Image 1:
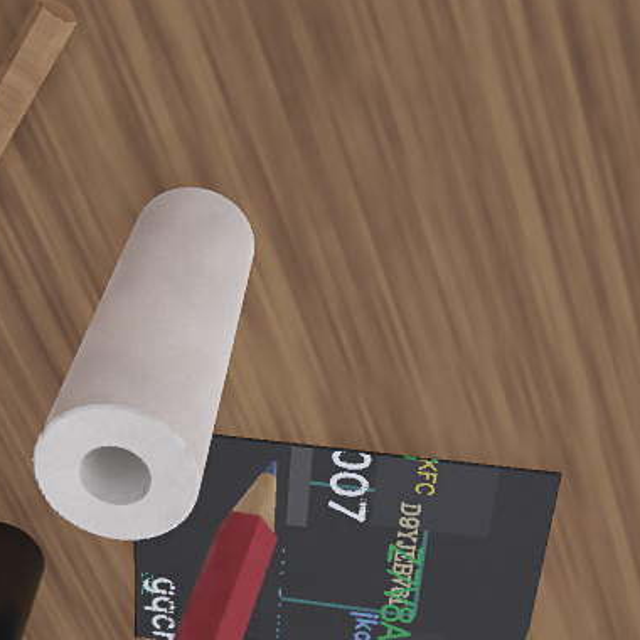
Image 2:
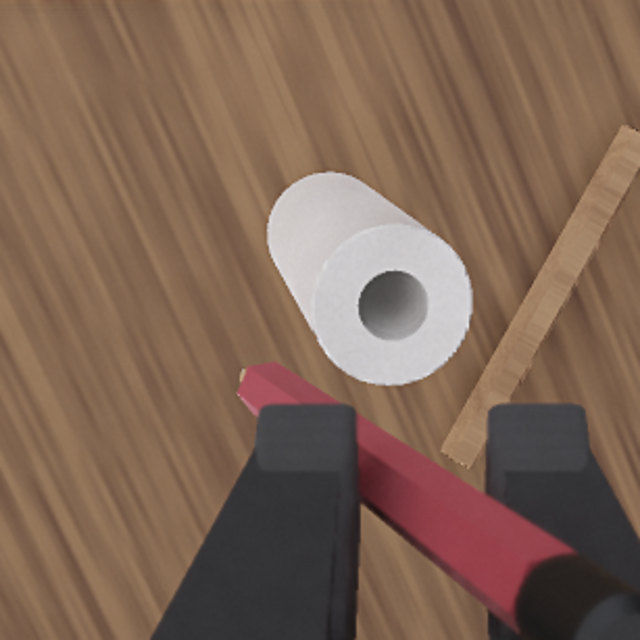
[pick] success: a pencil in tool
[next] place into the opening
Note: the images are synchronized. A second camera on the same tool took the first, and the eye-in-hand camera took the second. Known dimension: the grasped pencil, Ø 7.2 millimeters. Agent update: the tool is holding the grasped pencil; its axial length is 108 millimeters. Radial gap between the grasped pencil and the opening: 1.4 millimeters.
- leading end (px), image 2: (242, 371)
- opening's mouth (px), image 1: (114, 476)
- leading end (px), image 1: (274, 463)
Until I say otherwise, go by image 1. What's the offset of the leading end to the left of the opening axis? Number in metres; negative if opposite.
-0.0197
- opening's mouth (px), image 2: (393, 305)
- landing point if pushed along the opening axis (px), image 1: (276, 449)
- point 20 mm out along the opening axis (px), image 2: (421, 337)
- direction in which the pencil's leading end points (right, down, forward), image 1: [0.32, -0.50, 0.81]
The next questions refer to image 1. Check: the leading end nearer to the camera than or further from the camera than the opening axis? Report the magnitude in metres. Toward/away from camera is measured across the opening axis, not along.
nearer, 0.0110 m
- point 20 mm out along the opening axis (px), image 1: (78, 583)
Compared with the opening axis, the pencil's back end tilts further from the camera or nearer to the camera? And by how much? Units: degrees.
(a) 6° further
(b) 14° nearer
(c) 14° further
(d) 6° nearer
a
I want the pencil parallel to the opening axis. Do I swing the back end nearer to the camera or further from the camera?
nearer
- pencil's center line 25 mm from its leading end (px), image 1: (216, 614)
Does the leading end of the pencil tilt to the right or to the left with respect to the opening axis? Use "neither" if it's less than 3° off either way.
right
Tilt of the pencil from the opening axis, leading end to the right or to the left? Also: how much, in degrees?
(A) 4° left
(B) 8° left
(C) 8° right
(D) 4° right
C
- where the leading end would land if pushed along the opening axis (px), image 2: (241, 366)
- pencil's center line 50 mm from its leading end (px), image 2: (353, 452)
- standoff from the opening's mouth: 0.0028 m
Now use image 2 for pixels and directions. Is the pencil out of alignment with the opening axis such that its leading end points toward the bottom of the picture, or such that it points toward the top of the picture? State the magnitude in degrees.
down, 4°
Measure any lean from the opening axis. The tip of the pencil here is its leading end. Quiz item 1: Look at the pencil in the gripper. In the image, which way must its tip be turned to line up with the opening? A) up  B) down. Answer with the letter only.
A
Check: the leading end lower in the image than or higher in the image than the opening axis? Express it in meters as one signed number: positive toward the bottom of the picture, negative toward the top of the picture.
+0.0077
